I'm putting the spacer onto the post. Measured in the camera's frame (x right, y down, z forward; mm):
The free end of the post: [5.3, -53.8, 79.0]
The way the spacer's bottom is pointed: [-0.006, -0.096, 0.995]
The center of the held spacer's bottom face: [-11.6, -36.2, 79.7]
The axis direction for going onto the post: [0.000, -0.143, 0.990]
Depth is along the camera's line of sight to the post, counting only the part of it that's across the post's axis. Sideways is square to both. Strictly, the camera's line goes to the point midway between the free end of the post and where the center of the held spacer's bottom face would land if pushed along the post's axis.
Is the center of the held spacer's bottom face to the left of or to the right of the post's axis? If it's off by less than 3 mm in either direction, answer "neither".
Left
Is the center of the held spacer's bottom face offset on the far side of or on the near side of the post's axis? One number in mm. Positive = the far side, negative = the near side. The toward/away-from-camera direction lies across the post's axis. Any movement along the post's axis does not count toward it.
-16
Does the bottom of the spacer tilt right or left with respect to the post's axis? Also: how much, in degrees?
Left, 0.6 deg
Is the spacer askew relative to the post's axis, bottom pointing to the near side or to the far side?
Near side
